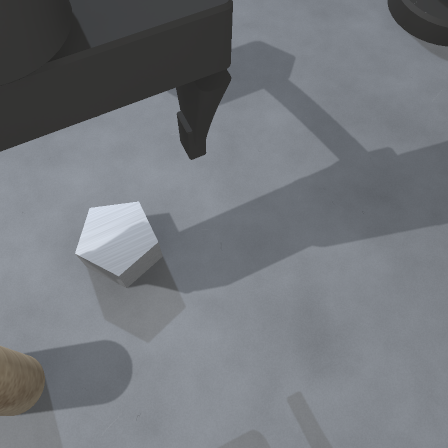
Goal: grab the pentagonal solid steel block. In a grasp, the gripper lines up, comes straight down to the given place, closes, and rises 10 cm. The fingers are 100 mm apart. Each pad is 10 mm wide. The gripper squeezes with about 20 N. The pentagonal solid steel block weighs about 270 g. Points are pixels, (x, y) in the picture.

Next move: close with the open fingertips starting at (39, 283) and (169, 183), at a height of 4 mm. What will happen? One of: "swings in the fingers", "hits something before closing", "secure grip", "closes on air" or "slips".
slips
